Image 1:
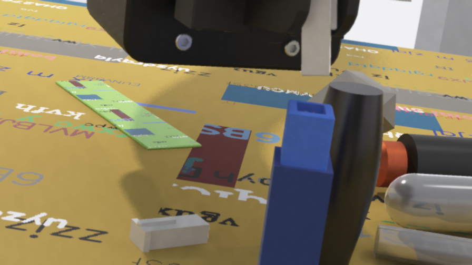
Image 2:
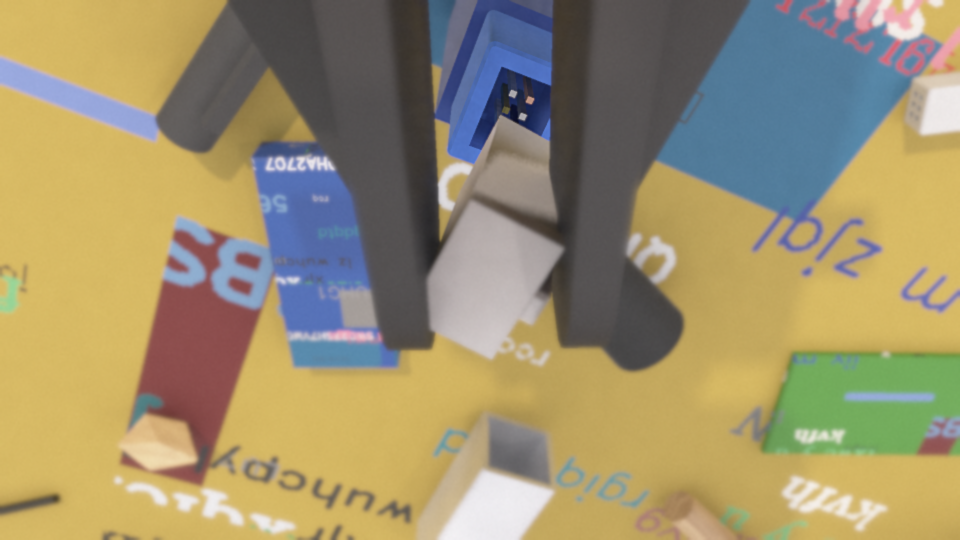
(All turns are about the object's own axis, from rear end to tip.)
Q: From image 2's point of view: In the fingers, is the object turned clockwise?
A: yes
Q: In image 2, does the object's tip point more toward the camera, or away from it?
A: away
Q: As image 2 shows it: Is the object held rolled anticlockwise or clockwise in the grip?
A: clockwise
